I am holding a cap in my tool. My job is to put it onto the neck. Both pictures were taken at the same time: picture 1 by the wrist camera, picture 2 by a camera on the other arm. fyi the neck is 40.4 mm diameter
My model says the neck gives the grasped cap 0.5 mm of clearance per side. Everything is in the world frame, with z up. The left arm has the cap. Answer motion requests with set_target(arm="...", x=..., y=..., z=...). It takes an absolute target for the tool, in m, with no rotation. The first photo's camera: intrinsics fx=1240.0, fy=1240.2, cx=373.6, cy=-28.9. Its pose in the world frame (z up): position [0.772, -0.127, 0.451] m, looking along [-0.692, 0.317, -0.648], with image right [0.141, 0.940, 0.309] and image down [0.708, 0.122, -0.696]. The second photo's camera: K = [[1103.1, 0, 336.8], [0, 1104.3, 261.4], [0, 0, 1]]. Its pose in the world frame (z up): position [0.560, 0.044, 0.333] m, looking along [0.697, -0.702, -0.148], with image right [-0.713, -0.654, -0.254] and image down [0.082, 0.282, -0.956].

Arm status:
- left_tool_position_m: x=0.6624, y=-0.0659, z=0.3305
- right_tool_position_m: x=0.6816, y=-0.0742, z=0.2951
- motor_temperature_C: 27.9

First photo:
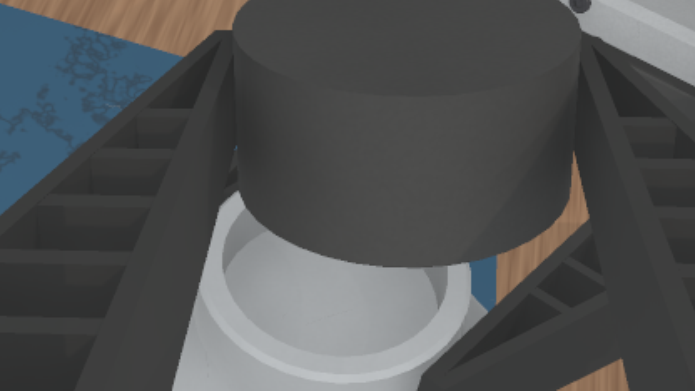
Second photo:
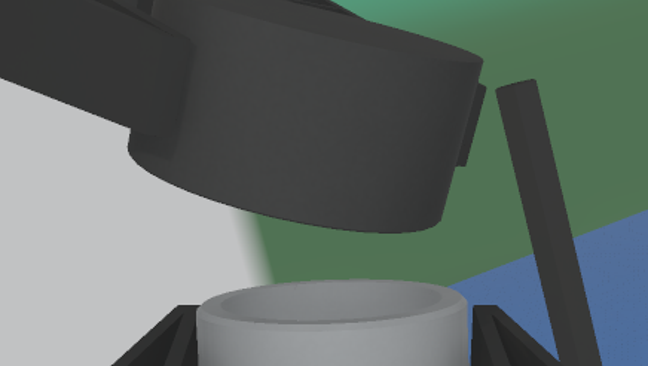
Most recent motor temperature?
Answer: 27.9 C
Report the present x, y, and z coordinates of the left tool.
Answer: x=0.6624, y=-0.0659, z=0.3305
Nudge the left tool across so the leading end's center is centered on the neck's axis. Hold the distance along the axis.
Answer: set_target(arm="left", x=0.6614, y=-0.0731, z=0.3292)
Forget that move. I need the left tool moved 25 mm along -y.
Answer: set_target(arm="left", x=0.6624, y=-0.0909, z=0.3305)
